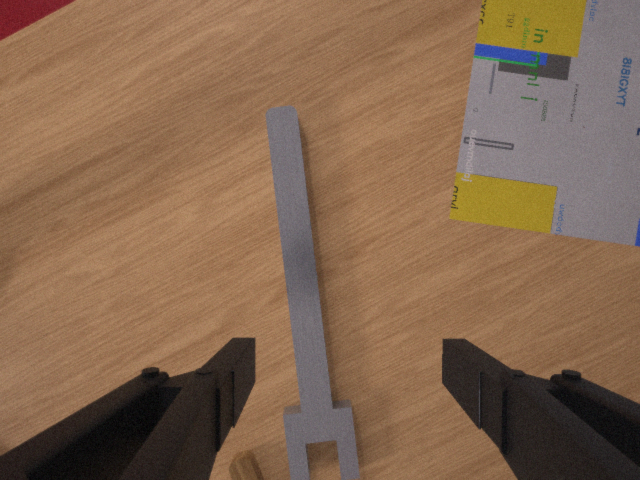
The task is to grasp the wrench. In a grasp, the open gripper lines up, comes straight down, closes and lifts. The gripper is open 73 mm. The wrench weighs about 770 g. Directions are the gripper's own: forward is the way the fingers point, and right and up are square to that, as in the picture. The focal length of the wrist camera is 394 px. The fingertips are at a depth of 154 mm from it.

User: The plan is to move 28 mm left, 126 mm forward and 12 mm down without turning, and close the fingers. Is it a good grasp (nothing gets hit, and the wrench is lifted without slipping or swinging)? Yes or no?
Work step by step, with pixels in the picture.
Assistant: Open fingertips: (246, 319) and (349, 320)
Their height above the table: 22 mm
Way in: clear.
Between the pads: nothing. They close 8 mm short of it.
Answer: No
